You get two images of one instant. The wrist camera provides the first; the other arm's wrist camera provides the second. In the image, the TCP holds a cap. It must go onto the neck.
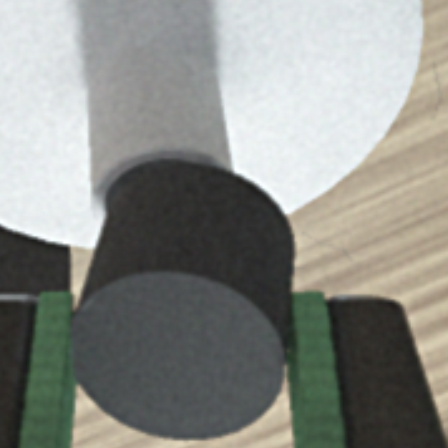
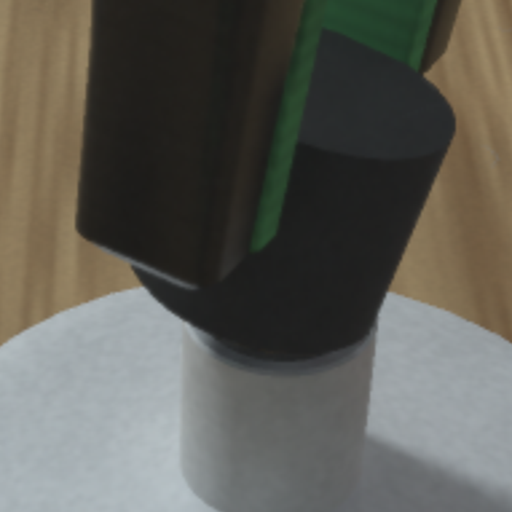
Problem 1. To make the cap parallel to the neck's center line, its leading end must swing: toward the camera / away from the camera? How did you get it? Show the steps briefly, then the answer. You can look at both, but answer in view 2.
If it were straight, the cap would be seen about 52° from end-on
It's seen about 60° from end-on
Its back end leans 60 - 52 = 8° away from the camera, so its leading end points toward the camera
Answer: away

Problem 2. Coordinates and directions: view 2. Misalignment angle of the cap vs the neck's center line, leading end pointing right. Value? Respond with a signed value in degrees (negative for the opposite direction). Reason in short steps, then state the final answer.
Leading end at (250, 279)
10 mm back along its center line: (306, 126)
If it were straight, that would be at (257, 131)
The difference has a component of 48.4 px right
At about 19.01 px/mm, that's 48.4 / 19.01 = 2.5 mm
Its back end leans asin(2.5 / 10) = 14° that way, so its leading end points left
Answer: -14

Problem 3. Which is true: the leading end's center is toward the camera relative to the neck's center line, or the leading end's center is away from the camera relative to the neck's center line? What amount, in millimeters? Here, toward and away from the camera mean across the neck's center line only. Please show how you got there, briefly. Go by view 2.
View 2: leading end at (250, 279), neck at (280, 309)
View 1: leading end at (198, 242), neck at (164, 201)
Let g be the gap along the axis, d the offset away from view 2's camera, and s the offset to the right in view 2
s ≈ -1.8 mm
In view 2 it looks 1.6 mm out along the axis: 0.78 g + 0.63 d + 0.01 s = 1.6
In view 1 it looks 2.2 mm across the axis (right is positive): -0.93 d - 0.36 s = 2.2
Solving: g = 3.4 mm, d = -1.7 mm
Answer: toward, 1.7 mm
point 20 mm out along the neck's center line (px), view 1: (187, 430)
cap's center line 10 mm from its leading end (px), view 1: (180, 333)
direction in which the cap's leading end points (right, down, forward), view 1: [0.13, -0.45, 0.88]
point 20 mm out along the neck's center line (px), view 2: (300, 6)
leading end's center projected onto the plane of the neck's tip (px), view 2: (247, 326)
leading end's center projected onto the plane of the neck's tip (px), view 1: (194, 208)

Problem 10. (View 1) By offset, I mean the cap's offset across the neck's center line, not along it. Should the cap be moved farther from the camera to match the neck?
No

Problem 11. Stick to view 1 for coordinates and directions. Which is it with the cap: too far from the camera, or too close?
Too far from the camera, 1.1 mm.

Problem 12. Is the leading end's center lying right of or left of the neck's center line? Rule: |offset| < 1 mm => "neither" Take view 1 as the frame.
right
